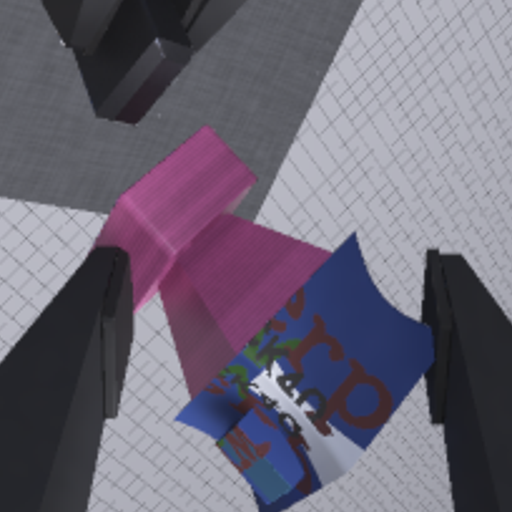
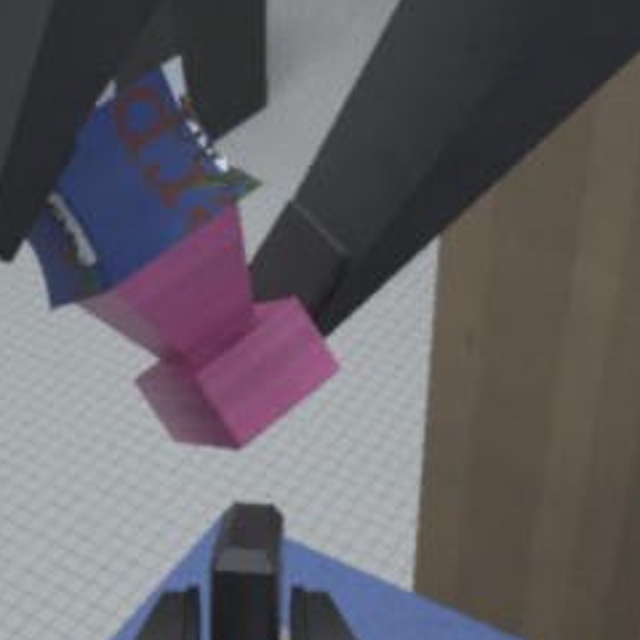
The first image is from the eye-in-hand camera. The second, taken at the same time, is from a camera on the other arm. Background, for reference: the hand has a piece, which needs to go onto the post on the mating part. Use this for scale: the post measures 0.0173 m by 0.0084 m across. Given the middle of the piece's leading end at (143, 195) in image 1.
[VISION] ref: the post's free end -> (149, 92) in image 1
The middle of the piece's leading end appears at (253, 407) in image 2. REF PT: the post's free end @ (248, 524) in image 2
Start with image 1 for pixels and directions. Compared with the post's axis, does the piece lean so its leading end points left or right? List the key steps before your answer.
Leading end at (143, 195)
30 mm back along its center line: (284, 352)
If it were straight, that would be at (210, 377)
The difference has a component of 79.5 px right
At about 7.62 px/mm, that's 79.5 / 7.62 = 10.4 mm
Its back end leans asin(10.4 / 30) = 20° that way, so its leading end points left
Answer: left

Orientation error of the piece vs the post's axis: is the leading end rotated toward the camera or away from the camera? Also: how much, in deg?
toward, 28 deg

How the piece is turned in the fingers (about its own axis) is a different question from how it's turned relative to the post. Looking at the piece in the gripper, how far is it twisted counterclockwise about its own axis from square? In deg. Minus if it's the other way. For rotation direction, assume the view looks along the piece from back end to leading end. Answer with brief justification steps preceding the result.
Across its leading end, its midline runs from (97, 233) to (185, 159)
Square in the fingers, that would run from (97, 239) to (187, 152)
So it's rolled about 27° clockwise
Answer: -27

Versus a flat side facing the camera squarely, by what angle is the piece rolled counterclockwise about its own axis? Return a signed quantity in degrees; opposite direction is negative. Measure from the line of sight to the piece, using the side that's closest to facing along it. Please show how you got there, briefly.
Across its leading end, its midline runs from (97, 233) to (185, 159)
Square to the camera, that would run from (96, 239) to (187, 152)
So it's rolled about 25° clockwise
Answer: -25

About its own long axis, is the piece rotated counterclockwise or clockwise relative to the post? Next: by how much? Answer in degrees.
counterclockwise, 32 deg

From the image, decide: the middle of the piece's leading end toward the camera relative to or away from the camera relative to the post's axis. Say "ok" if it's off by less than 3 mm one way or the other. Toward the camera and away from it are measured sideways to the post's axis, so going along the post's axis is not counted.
away

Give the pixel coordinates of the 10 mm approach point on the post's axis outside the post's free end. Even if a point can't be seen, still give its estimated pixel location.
(168, 140)

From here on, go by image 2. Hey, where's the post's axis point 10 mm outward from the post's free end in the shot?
(249, 451)

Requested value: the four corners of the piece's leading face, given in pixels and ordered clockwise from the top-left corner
(172, 443), (266, 370), (345, 366), (239, 452)

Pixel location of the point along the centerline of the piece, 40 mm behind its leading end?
(88, 158)

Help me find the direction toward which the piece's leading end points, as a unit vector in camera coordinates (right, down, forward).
[0.55, 0.83, 0.08]

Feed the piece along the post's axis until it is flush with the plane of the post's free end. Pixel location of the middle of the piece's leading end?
(252, 497)

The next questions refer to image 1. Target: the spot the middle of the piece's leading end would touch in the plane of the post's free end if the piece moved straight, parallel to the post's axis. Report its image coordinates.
(119, 131)
